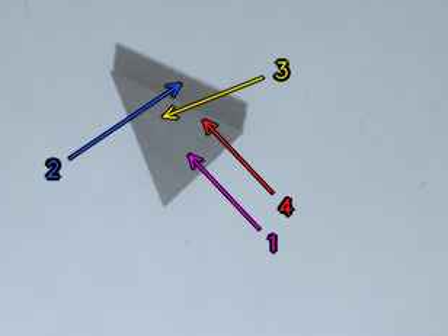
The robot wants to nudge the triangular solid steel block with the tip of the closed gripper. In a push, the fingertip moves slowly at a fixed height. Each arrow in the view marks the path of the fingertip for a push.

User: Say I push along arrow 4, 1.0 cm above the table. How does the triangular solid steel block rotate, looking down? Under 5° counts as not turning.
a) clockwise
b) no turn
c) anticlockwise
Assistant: c
